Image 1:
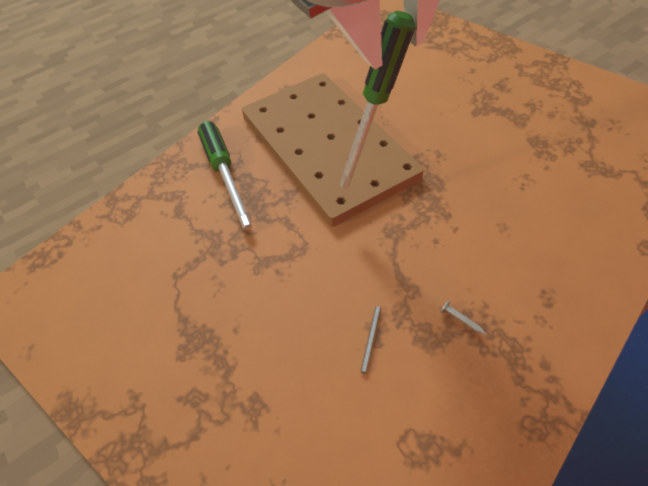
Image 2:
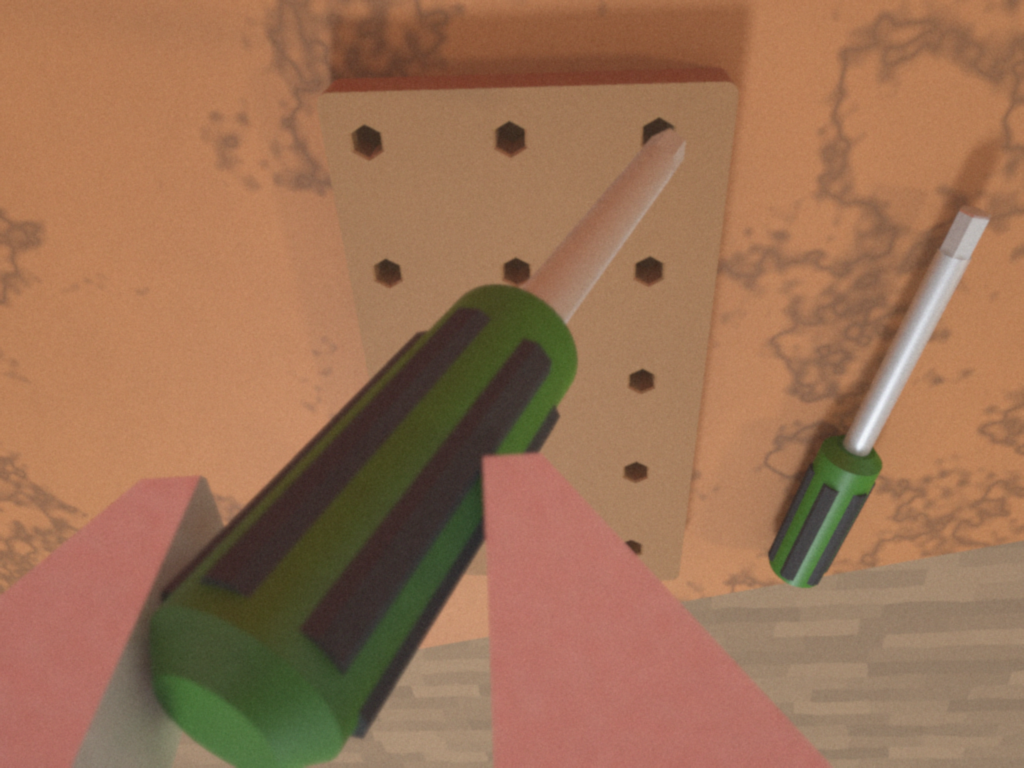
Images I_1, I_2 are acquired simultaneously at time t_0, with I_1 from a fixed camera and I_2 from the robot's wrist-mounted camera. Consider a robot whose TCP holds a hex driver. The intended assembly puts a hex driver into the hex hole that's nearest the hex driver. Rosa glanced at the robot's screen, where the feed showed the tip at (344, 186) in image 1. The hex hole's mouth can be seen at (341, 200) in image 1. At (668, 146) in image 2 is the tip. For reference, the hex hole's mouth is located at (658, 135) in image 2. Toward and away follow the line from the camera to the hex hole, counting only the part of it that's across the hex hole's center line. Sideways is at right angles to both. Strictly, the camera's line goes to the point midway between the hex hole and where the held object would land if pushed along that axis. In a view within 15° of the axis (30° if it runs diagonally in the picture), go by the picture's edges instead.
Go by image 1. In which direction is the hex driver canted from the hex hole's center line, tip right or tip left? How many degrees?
left, 17°

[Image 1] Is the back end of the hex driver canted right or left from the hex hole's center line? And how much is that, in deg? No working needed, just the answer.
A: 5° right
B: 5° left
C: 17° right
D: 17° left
C

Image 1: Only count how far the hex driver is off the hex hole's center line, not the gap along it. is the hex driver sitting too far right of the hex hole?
yes

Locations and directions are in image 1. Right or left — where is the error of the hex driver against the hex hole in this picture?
Right

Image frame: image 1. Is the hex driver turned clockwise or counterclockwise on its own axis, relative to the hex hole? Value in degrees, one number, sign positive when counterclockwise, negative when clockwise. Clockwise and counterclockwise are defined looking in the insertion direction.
-1

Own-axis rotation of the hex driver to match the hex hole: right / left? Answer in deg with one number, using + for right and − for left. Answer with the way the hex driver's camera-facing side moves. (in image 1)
1

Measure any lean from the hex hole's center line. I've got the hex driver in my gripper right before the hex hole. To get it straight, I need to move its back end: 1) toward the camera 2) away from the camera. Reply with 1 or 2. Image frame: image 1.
1

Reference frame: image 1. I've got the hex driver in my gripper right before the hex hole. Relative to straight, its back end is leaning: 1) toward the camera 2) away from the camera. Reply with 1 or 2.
2

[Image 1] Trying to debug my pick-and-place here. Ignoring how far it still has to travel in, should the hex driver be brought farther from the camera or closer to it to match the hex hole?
Farther

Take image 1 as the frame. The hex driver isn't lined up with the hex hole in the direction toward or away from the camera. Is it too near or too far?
Too near

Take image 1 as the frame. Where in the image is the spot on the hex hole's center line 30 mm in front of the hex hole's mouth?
(340, 173)

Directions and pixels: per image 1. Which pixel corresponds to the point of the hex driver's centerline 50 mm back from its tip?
(364, 126)

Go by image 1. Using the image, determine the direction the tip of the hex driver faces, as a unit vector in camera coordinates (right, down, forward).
[-0.24, 0.69, 0.68]

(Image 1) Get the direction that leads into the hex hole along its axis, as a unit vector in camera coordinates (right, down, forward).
[0.05, 0.58, 0.82]

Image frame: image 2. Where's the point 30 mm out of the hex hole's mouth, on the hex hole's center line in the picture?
(671, 190)

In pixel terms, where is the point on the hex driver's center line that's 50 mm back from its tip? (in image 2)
(575, 266)

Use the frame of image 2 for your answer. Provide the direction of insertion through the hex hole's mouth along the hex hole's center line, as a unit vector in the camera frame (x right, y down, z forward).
[0.07, -0.59, 0.81]

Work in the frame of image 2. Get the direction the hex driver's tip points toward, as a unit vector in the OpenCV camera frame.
[0.40, -0.55, 0.73]

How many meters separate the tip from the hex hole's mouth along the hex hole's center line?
0.0208 m

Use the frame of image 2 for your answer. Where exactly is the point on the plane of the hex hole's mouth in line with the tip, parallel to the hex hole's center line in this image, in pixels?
(659, 112)

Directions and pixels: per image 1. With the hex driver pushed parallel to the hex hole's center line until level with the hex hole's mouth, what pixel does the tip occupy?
(344, 204)

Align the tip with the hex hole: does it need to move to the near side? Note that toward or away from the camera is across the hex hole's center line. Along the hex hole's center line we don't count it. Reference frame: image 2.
no
